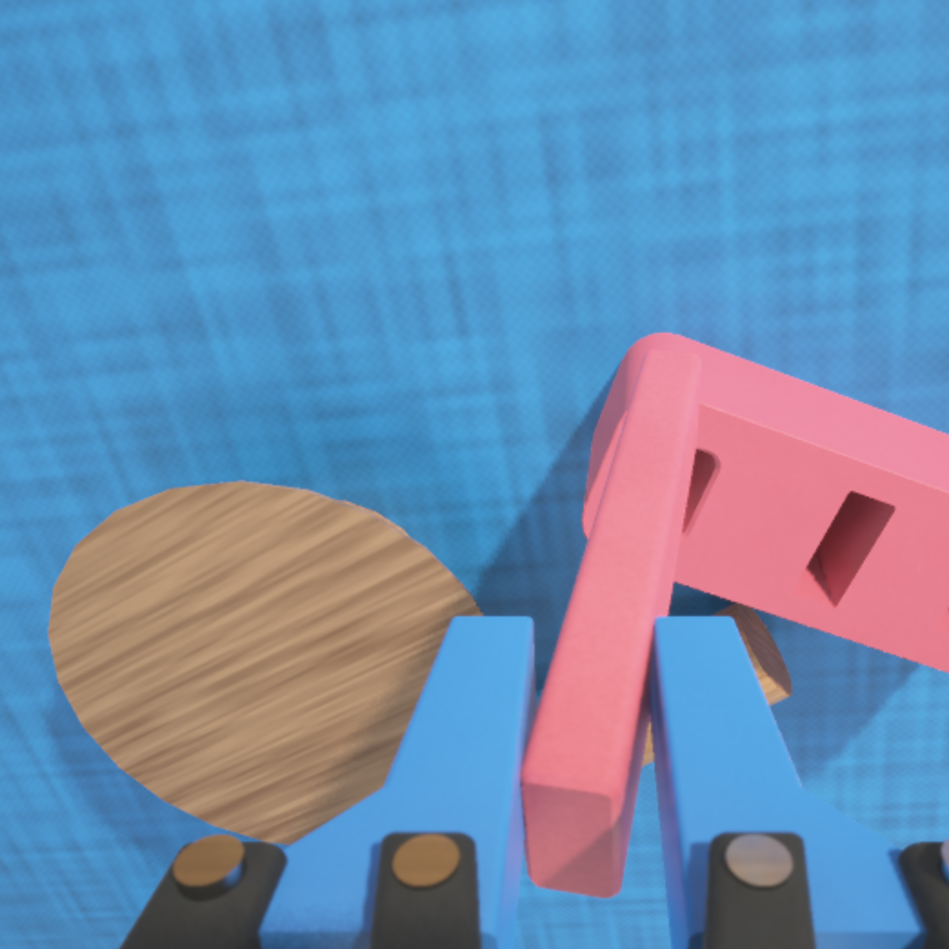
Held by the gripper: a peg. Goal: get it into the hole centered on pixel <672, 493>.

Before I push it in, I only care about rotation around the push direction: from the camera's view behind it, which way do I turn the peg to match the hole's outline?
Clockwise
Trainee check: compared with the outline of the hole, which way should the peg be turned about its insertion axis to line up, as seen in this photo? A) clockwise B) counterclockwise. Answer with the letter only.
A
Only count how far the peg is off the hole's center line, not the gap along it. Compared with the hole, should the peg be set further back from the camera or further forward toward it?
Further back
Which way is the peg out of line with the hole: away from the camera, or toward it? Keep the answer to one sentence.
It is out of line toward the camera.
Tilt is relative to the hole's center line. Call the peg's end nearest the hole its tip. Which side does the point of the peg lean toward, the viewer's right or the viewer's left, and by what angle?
The viewer's right, 8°
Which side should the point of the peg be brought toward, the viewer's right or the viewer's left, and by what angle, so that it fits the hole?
The viewer's left, 8°
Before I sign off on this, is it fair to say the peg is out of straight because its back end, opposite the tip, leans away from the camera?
Yes
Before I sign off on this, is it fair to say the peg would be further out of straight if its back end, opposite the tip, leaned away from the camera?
Yes
